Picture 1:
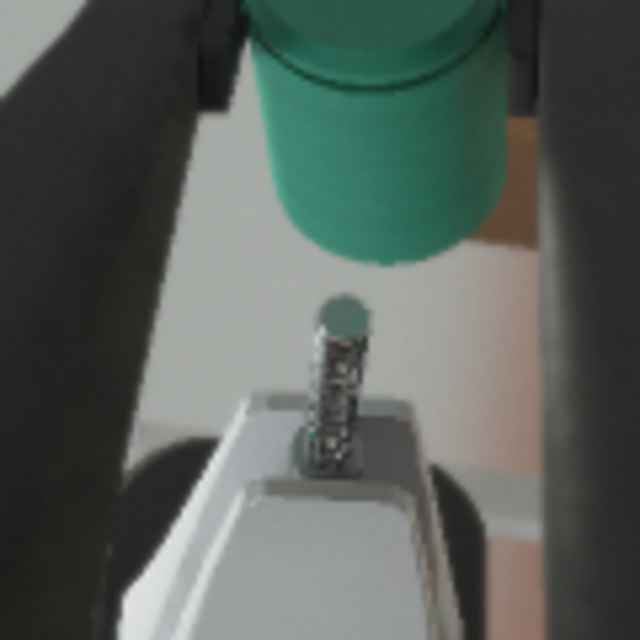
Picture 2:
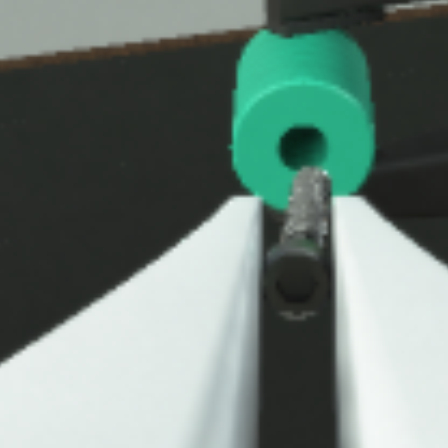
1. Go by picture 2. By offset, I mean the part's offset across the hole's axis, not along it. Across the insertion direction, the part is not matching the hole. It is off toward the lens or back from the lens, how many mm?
Toward the lens, 4 mm.
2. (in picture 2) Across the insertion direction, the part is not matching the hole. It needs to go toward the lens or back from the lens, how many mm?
Back from the lens, 4 mm.
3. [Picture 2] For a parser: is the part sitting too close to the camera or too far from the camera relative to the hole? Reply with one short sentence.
It is too close to the camera.
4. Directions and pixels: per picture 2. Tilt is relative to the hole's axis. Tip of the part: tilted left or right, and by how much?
Right by 3°
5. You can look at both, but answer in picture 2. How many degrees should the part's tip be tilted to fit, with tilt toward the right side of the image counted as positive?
-3°
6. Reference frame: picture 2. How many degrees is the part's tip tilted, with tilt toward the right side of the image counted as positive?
3°
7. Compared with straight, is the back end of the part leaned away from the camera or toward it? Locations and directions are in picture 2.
Toward the camera
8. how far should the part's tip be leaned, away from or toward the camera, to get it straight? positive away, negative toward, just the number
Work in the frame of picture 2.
-6°
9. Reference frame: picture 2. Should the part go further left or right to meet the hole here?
left
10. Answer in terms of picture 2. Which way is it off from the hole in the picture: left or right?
Right
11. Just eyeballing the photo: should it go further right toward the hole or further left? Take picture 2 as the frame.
It should go further left.
